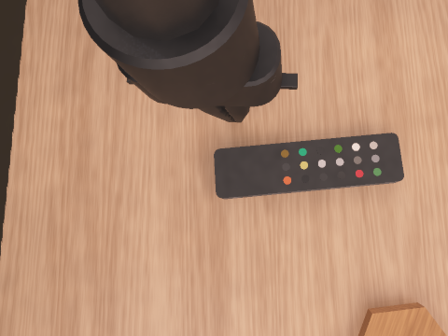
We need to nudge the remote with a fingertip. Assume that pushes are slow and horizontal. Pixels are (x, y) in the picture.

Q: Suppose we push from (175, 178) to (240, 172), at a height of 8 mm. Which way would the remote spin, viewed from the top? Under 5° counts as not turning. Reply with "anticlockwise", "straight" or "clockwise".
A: straight
